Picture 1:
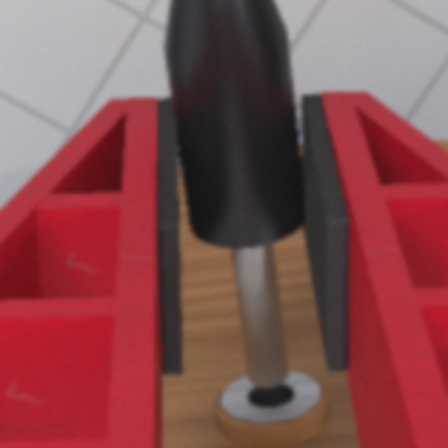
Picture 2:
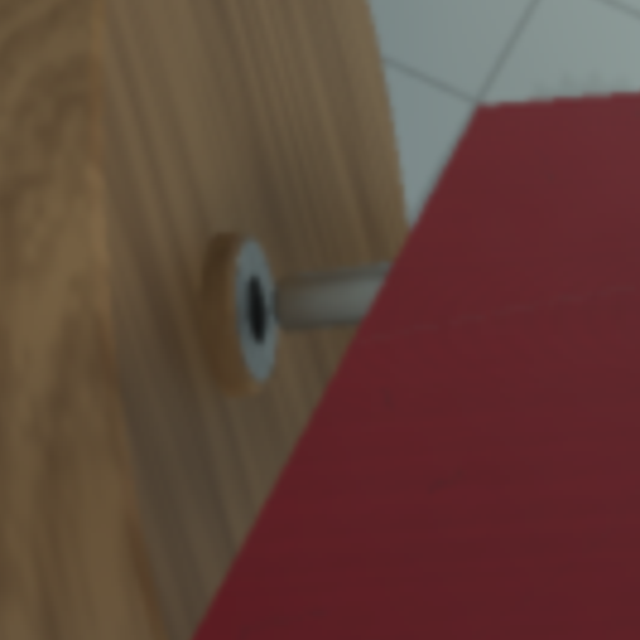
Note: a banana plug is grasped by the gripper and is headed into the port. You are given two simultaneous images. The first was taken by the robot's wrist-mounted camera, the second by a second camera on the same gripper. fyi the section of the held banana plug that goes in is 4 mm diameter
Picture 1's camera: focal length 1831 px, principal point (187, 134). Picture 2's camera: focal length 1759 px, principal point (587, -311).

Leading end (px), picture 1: (269, 380)
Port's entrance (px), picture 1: (270, 395)
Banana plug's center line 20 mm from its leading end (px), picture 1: (245, 198)
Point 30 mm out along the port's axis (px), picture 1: (237, 105)
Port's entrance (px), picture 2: (256, 309)
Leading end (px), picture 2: (278, 304)
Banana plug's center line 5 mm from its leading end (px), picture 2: (345, 296)
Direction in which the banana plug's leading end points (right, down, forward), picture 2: [-0.98, 0.16, 0.15]
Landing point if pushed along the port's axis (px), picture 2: (256, 308)
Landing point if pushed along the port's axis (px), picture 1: (270, 394)
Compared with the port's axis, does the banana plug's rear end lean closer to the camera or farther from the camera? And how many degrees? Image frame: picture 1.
5° closer
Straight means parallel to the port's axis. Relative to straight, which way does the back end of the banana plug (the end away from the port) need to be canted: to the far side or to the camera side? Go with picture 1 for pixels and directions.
Far side
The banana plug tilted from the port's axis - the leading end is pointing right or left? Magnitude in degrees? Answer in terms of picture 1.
1° right
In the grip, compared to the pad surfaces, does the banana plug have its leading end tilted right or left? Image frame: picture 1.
Right
